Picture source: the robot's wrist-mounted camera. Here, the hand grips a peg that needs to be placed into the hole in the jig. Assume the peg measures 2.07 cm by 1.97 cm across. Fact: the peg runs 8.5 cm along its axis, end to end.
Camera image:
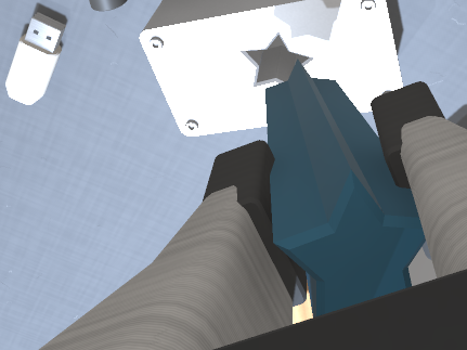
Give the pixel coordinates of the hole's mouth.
(276, 64)
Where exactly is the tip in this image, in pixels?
(301, 94)
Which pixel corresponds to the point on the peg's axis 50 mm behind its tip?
(323, 156)
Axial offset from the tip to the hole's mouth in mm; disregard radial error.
20.6 mm
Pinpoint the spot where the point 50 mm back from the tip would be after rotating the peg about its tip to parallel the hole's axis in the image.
(285, 258)
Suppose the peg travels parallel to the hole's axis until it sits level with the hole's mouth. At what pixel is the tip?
(305, 54)
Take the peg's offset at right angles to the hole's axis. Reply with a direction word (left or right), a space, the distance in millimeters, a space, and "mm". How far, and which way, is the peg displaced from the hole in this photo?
right 8.9 mm
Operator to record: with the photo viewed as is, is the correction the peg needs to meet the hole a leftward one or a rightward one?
Leftward
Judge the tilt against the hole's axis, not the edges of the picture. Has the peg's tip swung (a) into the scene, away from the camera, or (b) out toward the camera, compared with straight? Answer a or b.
a
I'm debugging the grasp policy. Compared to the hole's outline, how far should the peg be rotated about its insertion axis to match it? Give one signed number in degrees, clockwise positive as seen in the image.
10°
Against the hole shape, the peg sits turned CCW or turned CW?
CCW
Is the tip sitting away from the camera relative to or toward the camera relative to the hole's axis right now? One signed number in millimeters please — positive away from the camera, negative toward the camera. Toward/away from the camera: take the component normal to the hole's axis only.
-5.9
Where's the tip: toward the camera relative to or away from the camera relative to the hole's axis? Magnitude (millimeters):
Toward, 5.9 mm
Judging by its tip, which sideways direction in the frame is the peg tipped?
Left
